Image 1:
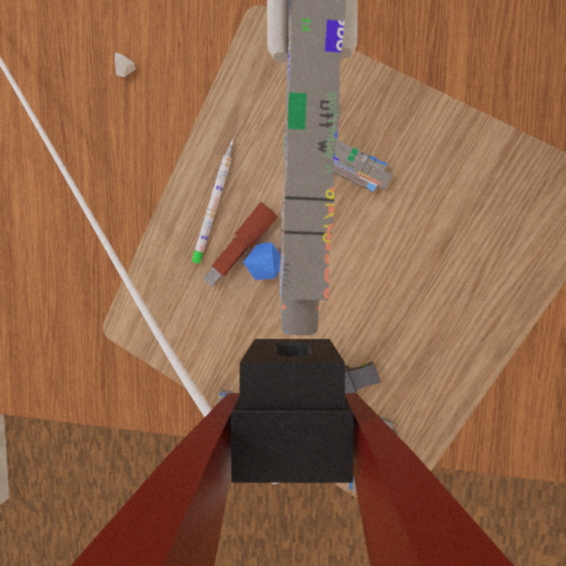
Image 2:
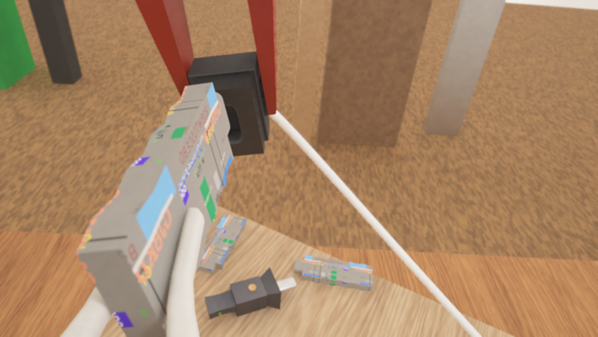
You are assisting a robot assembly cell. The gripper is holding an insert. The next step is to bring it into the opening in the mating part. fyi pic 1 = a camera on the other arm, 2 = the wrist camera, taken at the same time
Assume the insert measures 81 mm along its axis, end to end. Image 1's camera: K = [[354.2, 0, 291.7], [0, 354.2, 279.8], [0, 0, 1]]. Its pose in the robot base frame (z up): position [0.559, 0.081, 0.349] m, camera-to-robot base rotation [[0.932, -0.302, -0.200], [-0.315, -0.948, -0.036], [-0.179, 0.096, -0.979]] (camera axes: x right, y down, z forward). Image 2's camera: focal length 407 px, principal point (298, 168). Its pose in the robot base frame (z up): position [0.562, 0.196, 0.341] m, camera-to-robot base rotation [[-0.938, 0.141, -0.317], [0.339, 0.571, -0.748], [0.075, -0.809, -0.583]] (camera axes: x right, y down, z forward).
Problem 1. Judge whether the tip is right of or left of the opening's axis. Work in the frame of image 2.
Left

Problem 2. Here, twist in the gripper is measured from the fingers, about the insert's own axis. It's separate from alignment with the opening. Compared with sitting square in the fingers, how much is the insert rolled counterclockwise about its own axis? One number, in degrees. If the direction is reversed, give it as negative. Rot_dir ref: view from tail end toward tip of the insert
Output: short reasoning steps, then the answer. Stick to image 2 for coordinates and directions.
Across its tip, its midline runs from (205, 114) to (226, 111)
Square in the fingers, that would run from (205, 112) to (226, 112)
So it's rolled about 9° counterclockwise
Answer: +9

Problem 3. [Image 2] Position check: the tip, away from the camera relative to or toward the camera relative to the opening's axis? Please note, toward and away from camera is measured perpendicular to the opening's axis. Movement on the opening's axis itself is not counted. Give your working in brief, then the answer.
Image 2: tip at (215, 112), opening at (228, 125)
Image 1: tip at (297, 324), opening at (292, 348)
Let g be the gap along the axis, d the offset away from image 2's camera, and s the offset to the right in image 2
s ≈ -5.2 mm
In image 2 it looks -3.5 mm out along the axis: 0.59 g + 0.81 d + 0.02 s = -3.5
In image 1 it looks 5.3 mm out along the axis: 0.98 g + 0.17 d + 0.07 s = 5.3
Solving: g = 7.4 mm, d = -9.6 mm
Answer: Toward

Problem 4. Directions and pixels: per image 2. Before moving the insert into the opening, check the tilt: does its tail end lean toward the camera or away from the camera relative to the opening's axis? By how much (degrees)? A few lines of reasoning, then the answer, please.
Tip at (215, 112)
50 mm back along its center line: (175, 199)
If it were straight, that would be at (192, 221)
The difference has a component of 17.6 px toward the camera
At about 2.65 px/mm, that's 17.6 / 2.65 = 6.6 mm
Its tail end leans asin(6.6 / 50) = 8° that way, so its tip points away from the camera
Answer: Toward, 8°

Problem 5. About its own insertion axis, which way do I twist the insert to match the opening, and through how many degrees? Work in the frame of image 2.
Clockwise, through 3 degrees.

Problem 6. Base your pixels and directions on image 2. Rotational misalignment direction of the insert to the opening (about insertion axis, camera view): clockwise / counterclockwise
counterclockwise

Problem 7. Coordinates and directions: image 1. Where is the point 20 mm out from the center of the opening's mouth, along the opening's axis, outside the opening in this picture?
(292, 270)

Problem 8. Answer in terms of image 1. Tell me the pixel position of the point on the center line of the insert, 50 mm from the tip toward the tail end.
(308, 87)

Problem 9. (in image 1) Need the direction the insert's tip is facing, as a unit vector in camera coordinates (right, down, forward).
[-0.04, 0.99, 0.16]

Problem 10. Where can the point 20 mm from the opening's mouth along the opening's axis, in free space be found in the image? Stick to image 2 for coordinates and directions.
(222, 159)

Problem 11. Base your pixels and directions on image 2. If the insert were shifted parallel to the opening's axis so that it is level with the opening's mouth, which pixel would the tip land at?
(218, 101)

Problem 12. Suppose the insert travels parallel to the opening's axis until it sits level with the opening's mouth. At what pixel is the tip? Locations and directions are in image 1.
(297, 357)

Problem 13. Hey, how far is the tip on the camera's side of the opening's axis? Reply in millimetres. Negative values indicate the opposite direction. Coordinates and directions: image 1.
+10.9

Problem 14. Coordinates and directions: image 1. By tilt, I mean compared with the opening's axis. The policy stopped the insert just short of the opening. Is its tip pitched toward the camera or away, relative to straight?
Its tip is pitched away from the camera.

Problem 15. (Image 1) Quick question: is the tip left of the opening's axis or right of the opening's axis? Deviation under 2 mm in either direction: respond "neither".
neither

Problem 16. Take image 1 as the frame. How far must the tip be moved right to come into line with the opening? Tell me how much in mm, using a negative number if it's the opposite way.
-1.4
